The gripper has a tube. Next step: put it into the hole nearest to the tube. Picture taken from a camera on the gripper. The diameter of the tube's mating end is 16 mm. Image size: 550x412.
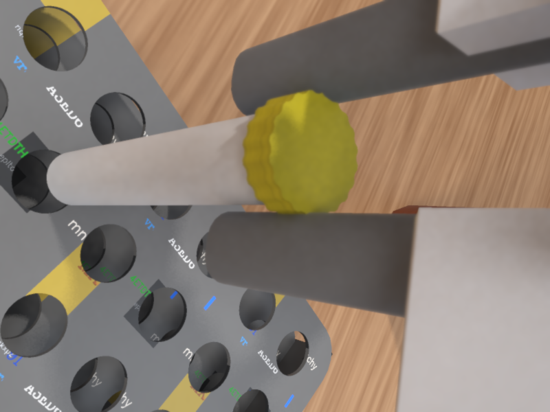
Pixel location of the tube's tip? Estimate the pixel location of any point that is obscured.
(73, 178)
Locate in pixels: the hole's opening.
(46, 181)
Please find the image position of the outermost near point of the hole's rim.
(11, 181)
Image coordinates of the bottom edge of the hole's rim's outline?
(46, 213)
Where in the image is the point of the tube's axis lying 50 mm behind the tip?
(155, 170)
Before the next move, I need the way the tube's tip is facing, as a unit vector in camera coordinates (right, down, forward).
[-0.66, 0.00, 0.75]
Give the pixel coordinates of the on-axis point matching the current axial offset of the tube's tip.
(54, 181)
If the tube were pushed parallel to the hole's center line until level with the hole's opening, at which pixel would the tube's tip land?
(64, 178)
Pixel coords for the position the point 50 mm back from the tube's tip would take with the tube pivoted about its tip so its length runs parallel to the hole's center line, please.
(154, 178)
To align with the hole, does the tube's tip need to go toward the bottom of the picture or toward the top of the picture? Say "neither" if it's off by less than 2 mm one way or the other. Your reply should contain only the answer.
neither
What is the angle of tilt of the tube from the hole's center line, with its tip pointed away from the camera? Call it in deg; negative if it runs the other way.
-0.4
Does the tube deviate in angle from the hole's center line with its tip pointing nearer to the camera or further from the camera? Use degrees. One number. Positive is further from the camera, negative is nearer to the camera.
-0.4
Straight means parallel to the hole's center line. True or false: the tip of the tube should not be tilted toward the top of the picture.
False
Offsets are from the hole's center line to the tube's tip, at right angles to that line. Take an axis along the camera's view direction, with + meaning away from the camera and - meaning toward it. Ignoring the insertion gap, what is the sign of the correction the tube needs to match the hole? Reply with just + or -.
-
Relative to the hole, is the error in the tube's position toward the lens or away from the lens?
Away from the lens
